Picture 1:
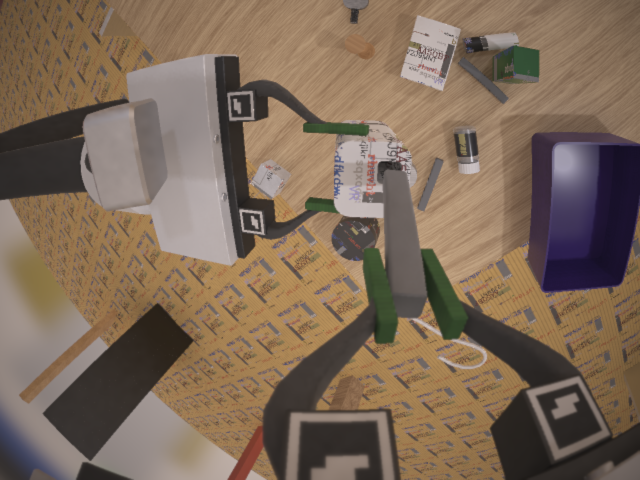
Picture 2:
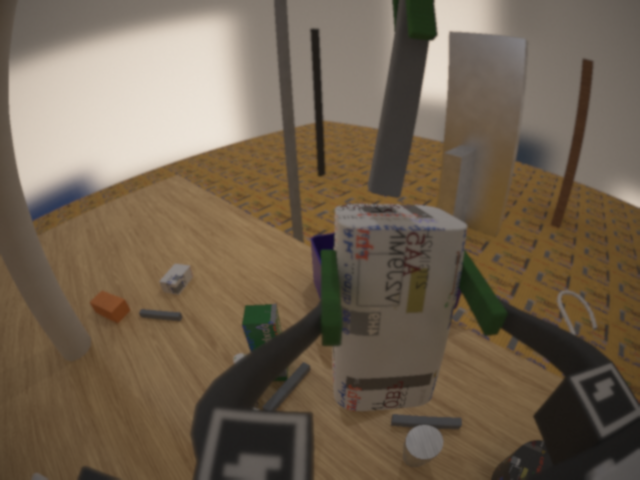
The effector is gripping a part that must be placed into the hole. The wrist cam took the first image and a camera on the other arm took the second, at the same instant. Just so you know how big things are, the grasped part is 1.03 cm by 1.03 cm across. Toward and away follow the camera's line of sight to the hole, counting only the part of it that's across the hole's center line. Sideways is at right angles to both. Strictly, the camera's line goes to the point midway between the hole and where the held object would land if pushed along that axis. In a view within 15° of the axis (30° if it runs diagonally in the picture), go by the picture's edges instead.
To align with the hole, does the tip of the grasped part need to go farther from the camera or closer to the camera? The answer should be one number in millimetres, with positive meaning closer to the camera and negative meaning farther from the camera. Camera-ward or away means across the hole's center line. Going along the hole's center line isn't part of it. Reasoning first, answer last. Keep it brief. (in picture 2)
Picture 2: tip at (383, 192), hole at (378, 209)
Picture 1: tip at (394, 180), hole at (389, 172)
Let g be the gap along the axis, d the offset away from picture 2's camera, and s the offset to the right in picture 2
s ≈ 1.2 mm
In picture 2 it looks 5.7 mm out along the axis: 0.98 g + 0.19 d = 5.7
In picture 1 it looks 0.8 mm across the axis (right is positive): 0.77 d - 0.63 s = 0.8
Solving: g = 5.4 mm, d = 2.0 mm
Answer: 2.0
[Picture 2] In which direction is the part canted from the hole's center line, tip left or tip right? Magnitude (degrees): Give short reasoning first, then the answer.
Tip at (383, 192)
50 mm back along its center line: (410, 47)
If it were straight, that would be at (384, 46)
The difference has a component of 25.5 px right
At about 3.05 px/mm, that's 25.5 / 3.05 = 8.4 mm
Its back end leans asin(8.4 / 50) = 10° that way, so its tip points left
Answer: left, 10°
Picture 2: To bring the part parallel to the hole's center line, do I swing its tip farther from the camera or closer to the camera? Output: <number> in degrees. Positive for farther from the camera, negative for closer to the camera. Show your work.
If it were straight, the part would be seen about 82° from end-on
It's seen about 79° from end-on
Its back end leans 82 - 79 = 3° closer to the camera, so its tip points farther from the camera
Answer: -3
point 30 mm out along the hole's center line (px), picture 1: (400, 198)
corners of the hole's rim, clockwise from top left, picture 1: (378, 160), (402, 161), (400, 184), (376, 183)
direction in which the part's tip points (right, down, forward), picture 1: [0.15, -0.63, 0.76]
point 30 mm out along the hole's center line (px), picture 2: (381, 118)
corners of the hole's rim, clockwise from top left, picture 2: (360, 206), (391, 206), (399, 213), (364, 212)
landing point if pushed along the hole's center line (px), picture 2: (382, 208)
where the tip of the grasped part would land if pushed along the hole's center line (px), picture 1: (392, 176)
